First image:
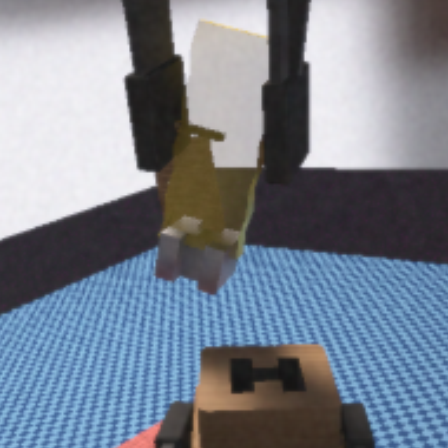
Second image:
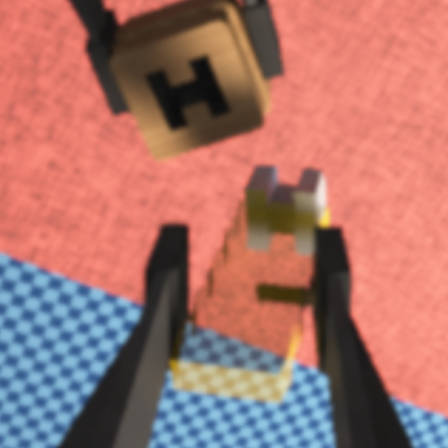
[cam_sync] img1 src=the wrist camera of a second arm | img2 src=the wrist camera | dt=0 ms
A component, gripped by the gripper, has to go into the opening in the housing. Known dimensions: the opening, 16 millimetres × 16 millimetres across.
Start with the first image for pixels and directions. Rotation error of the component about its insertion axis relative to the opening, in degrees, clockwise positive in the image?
+18

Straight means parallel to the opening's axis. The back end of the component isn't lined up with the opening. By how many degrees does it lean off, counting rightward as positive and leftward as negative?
+12°

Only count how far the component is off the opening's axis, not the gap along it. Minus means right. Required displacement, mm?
-16.4 mm

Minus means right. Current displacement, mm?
16.4 mm

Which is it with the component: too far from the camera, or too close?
Too far from the camera, 26.0 mm.

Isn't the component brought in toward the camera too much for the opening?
No

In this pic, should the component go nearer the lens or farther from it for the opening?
Nearer

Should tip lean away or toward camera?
toward

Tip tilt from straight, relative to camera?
4° away from the camera.
